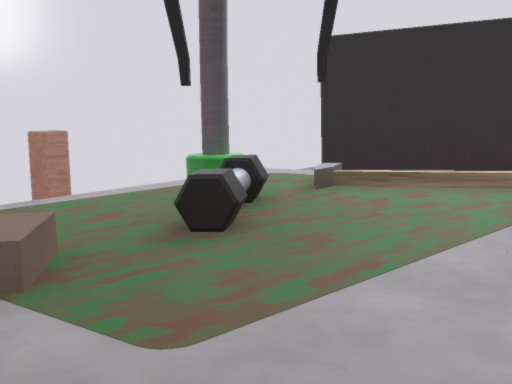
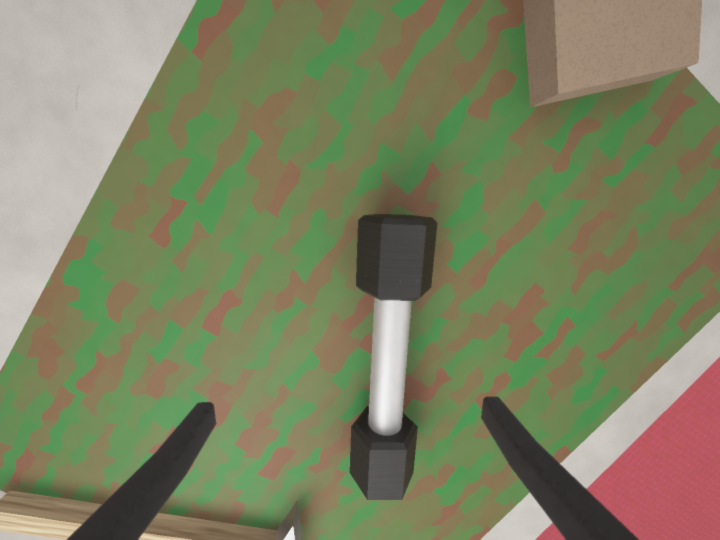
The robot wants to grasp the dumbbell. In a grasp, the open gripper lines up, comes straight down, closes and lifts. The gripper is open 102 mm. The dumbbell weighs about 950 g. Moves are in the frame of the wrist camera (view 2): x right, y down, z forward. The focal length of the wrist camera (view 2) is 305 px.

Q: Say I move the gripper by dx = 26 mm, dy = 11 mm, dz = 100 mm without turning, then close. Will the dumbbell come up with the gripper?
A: Yes

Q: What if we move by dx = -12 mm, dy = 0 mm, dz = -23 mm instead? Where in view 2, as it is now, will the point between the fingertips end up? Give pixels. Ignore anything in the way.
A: [308, 445]

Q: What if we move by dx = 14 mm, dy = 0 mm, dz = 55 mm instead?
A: [378, 365]
